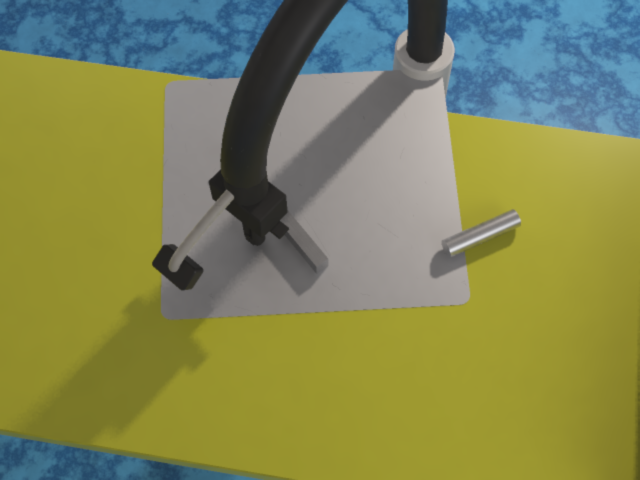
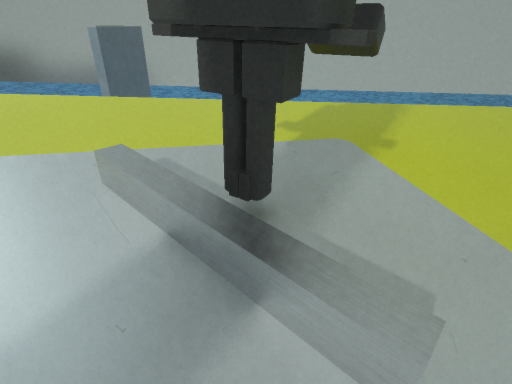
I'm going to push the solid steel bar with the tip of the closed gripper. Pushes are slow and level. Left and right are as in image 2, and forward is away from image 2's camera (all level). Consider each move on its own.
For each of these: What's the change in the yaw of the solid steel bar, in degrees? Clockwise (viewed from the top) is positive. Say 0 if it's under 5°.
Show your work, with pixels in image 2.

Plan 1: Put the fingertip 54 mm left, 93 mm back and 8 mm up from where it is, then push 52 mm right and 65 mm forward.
Center of mass: [203, 223]
Path: [94, 294] to [242, 203]
Looking along the push, its line passes 6 mm right of the center of mass.
Pushing on the right turns it counterclockwise.
Answer: -12

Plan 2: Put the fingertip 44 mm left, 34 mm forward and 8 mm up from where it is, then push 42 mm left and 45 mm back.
Center of mass: [203, 223]
Path: [190, 158] to [107, 185]
Looking along the push, its line passes 69 mm right of the center of mass.
Pushing on the right turns it counterclockwise.
Answer: -19

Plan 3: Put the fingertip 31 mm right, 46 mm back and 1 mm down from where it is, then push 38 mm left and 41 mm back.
Center of mass: [203, 223]
Path: [303, 237] to [223, 298]
Looking along the push, its line passes 40 mm left of the center of mass.
Pushing on the left turns it clockwise.
Answer: 22

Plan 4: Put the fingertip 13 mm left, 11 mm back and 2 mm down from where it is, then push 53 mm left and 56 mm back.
Center of mass: [203, 223]
Path: [226, 202] to [100, 263]
Looking along the push, its line passes 16 mm right of the center of mass.
Pushing on the right turns it counterclockwise.
Answer: -33

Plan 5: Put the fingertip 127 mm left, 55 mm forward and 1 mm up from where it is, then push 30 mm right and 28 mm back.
Center of mass: [203, 223]
Path: [92, 154] to [115, 170]
The line of the push goes through the center of mass.
That leaves almost no lever to turn it.
Answer: 0

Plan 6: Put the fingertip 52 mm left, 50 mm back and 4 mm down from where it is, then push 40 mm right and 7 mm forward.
Center of mass: [203, 223]
Path: [144, 242] to [222, 236]
Looking along the push, its line passes 1 mm right of the center of mass.
That leaves almost no lever to turn it.
Answer: 0
